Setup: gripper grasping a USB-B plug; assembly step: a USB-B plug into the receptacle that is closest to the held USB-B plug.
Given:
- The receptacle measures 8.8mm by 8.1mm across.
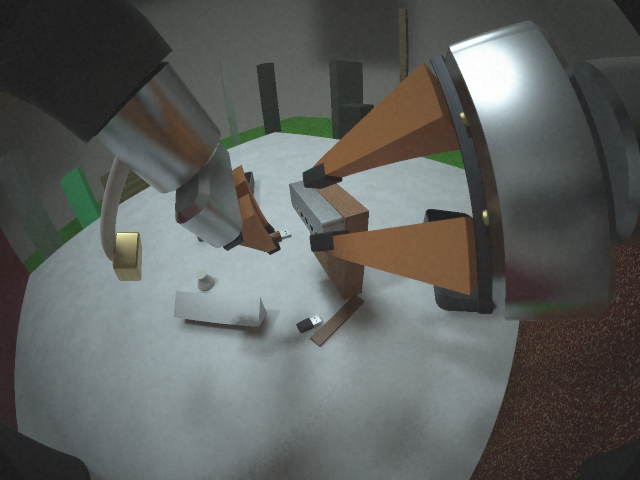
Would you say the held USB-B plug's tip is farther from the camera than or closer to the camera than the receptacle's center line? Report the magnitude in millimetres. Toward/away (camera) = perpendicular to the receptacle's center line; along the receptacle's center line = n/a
Can't tell exactly from this view: somewhere between 12.0 mm closer and 6.0 mm farther. A closer look or another angle would help.

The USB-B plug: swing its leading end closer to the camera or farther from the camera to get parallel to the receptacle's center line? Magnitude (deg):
Can't tell exactly from this view: probably between 17° closer and 18° farther. A closer look or another angle would help.

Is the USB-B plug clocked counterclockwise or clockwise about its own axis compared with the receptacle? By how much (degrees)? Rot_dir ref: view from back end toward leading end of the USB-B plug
Can't tell exactly from this view: somewhere between 33° clockwise and 33° counterclockwise. A closer look or another angle would help.

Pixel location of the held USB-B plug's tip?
(290, 233)

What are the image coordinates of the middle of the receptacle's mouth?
(311, 228)

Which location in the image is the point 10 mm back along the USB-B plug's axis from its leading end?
(282, 235)

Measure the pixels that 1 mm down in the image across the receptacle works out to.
0.9

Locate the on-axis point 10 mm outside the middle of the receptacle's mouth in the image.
(303, 230)

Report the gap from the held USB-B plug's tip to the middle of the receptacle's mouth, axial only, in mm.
25.3

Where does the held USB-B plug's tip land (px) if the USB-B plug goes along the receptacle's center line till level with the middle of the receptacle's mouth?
(311, 226)
